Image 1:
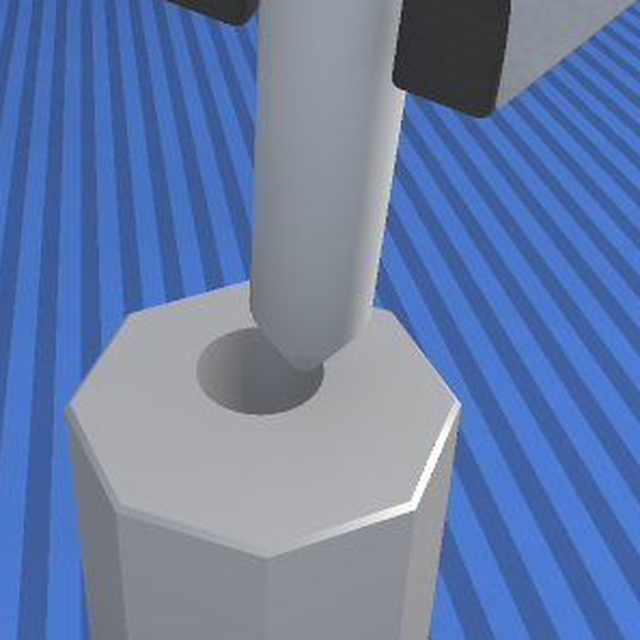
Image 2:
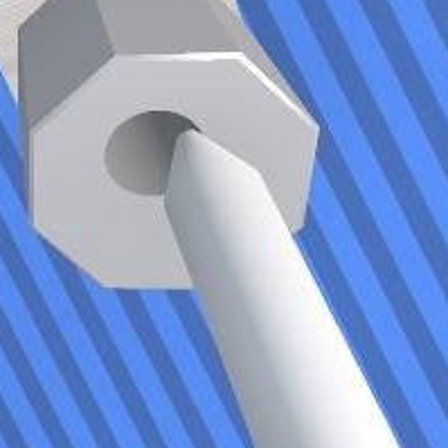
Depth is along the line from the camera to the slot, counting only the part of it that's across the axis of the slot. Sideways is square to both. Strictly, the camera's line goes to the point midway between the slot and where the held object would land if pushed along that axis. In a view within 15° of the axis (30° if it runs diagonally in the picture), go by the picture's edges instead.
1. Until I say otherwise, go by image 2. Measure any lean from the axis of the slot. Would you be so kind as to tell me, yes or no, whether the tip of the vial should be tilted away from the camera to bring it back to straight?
Yes

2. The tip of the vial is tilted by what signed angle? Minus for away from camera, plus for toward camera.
+15°

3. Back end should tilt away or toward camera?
toward

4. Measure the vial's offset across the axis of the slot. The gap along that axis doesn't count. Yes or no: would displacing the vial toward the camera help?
No

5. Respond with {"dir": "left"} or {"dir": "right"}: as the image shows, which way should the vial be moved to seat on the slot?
{"dir": "left"}

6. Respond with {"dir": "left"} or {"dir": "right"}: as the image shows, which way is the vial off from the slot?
{"dir": "right"}
